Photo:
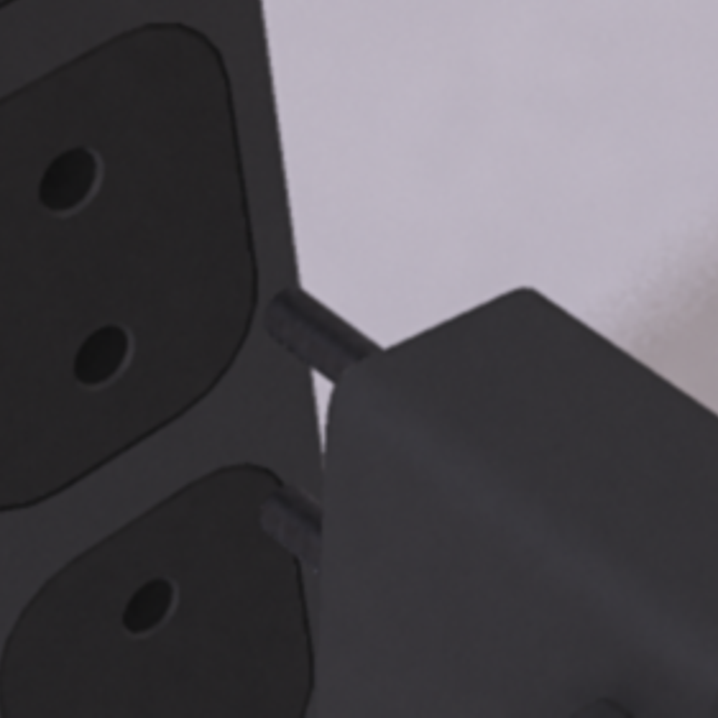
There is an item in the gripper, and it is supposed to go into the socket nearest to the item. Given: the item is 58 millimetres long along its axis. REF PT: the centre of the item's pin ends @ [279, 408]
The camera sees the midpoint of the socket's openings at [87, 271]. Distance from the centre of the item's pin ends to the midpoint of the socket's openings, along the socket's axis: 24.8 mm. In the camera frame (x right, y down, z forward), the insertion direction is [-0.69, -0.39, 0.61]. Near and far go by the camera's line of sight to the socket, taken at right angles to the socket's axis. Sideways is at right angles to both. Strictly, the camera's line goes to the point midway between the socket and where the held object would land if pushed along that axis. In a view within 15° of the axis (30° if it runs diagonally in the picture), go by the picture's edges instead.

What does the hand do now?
Roll the item 9 degrees counterclockwise, as seen from its back end. Then guide it straight in.
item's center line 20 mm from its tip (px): [446, 539]
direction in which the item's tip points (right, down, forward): [-0.67, -0.40, 0.62]
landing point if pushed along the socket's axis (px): [90, 267]
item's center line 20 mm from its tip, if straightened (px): [450, 536]
